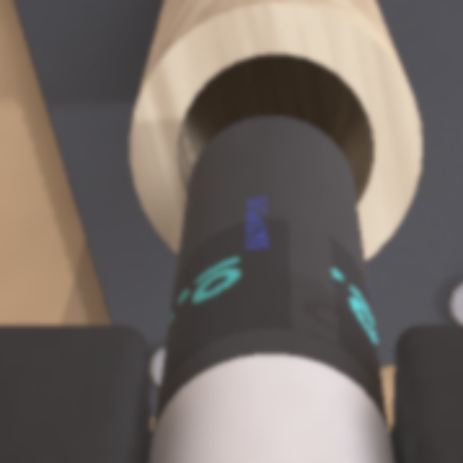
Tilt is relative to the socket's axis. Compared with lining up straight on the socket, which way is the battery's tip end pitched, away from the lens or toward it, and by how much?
Toward the lens, 3°
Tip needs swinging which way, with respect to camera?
Away from the camera.
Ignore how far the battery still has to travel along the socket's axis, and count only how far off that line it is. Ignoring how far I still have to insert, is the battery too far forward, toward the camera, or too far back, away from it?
It's too far back.
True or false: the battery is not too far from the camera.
False
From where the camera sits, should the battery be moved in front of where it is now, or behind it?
in front
